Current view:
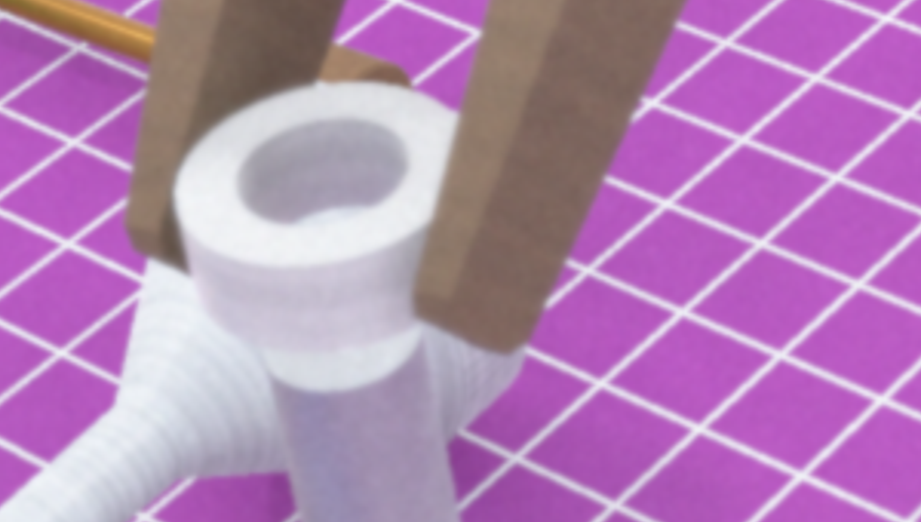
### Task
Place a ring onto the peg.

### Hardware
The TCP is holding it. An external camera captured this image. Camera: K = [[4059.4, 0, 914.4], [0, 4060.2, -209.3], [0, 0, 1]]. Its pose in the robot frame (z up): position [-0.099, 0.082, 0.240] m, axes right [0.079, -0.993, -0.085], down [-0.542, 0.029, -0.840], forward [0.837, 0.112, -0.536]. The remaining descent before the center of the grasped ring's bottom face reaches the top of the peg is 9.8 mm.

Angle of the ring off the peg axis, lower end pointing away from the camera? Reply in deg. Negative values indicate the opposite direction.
0
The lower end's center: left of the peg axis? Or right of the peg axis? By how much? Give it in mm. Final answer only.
Right, 1 mm
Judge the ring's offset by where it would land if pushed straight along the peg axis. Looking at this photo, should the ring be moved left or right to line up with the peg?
It should be moved left.
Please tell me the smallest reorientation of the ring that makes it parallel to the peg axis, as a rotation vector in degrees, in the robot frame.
[0, 0, 0]
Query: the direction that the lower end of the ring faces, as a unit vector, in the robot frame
[0.00, 0.00, -1.00]
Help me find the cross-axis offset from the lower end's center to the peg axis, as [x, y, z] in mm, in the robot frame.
[3.8, 2.3, 0.0]
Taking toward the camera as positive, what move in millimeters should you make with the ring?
-4 mm
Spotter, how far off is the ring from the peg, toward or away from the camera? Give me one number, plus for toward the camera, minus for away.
+4 mm
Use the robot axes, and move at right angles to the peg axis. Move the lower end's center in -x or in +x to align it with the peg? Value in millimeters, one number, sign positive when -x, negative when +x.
-4
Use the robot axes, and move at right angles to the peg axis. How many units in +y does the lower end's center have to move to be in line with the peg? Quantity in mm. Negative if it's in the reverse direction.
2
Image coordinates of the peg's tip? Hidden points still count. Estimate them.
[342, 338]
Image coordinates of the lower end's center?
[341, 260]
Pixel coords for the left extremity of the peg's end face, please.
[263, 355]
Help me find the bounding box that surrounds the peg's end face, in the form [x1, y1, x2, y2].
[263, 287, 420, 390]
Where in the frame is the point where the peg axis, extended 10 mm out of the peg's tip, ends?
[317, 222]
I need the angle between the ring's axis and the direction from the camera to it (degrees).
52°
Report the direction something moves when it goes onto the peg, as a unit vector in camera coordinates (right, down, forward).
[0.09, 0.84, 0.54]
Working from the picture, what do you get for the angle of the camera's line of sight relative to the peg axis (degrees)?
51°
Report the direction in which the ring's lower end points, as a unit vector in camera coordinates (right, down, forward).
[0.09, 0.84, 0.54]
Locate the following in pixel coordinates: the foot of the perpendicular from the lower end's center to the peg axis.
[318, 224]
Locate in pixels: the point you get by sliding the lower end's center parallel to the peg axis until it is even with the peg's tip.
[364, 375]
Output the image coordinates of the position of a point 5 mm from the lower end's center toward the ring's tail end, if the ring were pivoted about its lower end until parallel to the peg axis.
[328, 200]
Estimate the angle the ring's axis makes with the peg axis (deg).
0°
